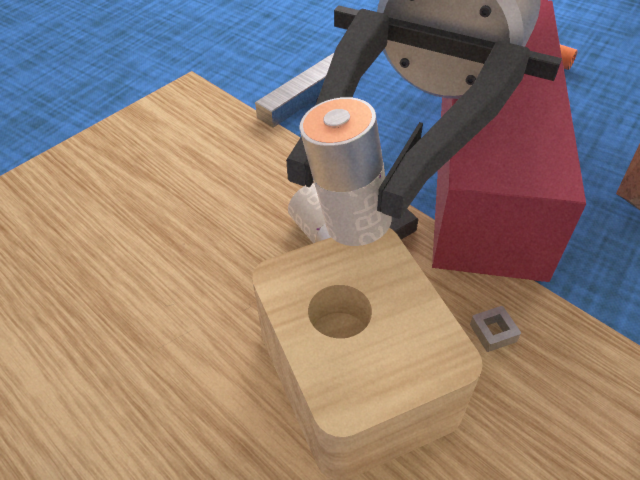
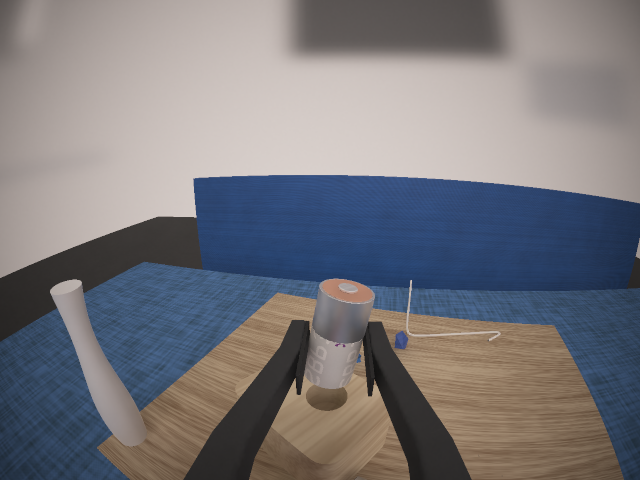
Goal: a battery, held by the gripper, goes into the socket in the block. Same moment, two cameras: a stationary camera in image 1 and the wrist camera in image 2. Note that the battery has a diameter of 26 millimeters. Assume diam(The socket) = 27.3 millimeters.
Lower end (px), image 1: (358, 221)
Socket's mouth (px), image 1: (339, 310)
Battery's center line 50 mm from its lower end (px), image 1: (337, 119)
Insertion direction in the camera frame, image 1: [0.01, 0.65, 0.76]
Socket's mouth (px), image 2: (326, 395)
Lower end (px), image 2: (327, 372)
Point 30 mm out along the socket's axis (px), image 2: (327, 362)
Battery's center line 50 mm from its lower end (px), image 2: (347, 289)
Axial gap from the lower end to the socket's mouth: 38.0 mm
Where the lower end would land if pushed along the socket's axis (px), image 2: (326, 416)
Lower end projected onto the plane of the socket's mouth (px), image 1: (355, 279)
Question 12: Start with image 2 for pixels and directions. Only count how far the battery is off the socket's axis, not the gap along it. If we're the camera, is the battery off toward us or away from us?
toward us
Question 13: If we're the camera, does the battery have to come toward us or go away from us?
away from us
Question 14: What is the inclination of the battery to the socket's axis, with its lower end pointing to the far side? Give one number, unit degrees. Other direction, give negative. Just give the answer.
-2
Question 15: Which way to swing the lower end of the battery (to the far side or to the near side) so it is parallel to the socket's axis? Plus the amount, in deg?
Far side, 2°
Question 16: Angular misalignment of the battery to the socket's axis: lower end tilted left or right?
Left
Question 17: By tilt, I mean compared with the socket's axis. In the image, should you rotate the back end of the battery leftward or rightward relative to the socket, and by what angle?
Leftward, 10°
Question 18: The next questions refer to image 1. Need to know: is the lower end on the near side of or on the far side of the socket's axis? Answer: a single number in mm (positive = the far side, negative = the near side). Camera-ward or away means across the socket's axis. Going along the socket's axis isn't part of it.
+17.1
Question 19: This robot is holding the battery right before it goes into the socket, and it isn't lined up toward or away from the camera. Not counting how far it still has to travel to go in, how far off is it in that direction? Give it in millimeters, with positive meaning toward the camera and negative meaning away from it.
-17.1 mm
